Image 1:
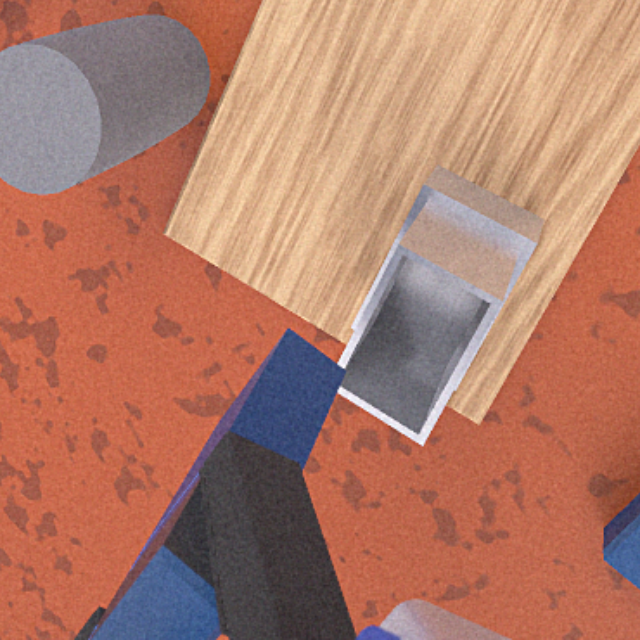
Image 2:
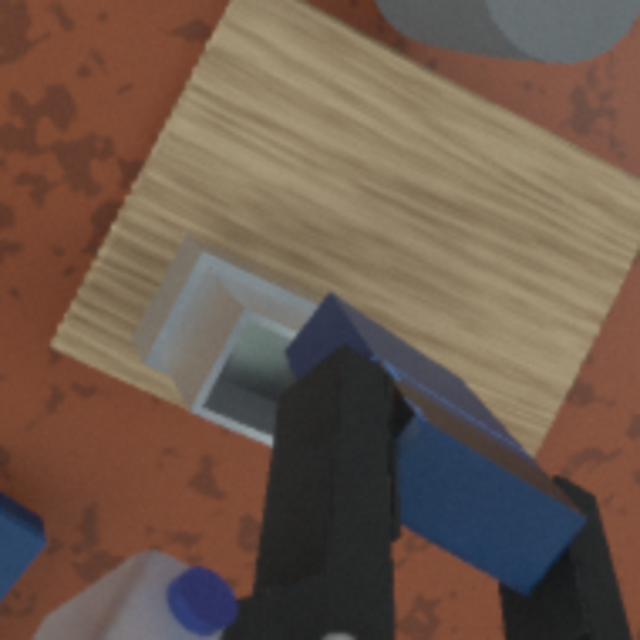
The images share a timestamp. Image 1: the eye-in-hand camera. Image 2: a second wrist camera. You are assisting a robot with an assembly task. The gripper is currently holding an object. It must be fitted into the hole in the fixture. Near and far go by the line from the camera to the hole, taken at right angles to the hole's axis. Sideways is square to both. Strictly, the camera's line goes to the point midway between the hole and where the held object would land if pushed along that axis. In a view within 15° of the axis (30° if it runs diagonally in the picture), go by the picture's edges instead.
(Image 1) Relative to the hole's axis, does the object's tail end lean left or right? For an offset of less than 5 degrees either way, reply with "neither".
neither
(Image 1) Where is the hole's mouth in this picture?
(410, 345)
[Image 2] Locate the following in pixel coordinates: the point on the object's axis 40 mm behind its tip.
(455, 483)
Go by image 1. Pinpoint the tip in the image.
(281, 394)
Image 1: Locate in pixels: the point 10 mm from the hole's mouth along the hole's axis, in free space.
(397, 371)
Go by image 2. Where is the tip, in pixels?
(372, 363)
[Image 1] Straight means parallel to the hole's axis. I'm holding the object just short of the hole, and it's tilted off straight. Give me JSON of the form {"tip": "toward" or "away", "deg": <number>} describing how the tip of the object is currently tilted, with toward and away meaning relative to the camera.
{"tip": "toward", "deg": 5}
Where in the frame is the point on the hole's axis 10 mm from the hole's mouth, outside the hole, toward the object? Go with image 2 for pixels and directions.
(322, 419)
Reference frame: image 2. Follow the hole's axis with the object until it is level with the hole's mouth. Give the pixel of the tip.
(315, 313)
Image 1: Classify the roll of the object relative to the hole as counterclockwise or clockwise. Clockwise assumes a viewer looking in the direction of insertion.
Clockwise
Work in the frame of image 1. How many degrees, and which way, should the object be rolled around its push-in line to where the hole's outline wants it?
9° counterclockwise.
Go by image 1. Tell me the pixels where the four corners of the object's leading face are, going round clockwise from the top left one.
(292, 332), (338, 367), (271, 453), (228, 419)
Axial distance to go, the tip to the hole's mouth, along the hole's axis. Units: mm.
26.3 mm
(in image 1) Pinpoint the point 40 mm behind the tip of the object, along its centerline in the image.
(177, 591)
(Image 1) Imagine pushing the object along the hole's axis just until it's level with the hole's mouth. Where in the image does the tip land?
(330, 325)
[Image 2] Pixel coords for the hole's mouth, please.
(303, 397)
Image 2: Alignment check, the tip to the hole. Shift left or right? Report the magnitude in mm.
Left, 1.9 mm
